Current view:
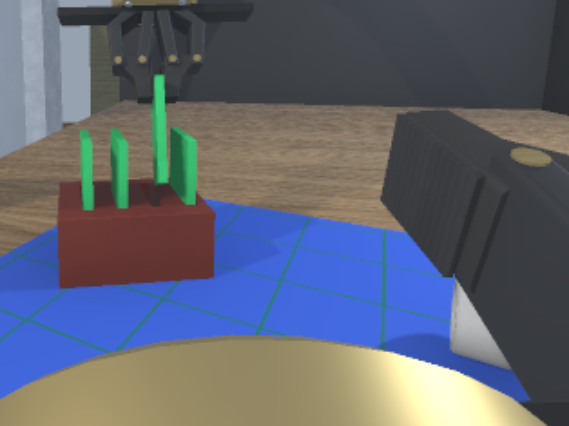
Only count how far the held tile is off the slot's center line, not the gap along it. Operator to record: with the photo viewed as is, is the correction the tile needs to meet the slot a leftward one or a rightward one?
Leftward
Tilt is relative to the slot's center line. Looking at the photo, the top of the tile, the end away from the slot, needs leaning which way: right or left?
right
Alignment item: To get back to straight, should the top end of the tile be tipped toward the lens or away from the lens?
The top end should be tipped 19° toward the lens.
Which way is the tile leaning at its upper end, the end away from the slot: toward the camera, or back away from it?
Back away from it
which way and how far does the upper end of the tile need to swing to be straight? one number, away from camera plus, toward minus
-19°
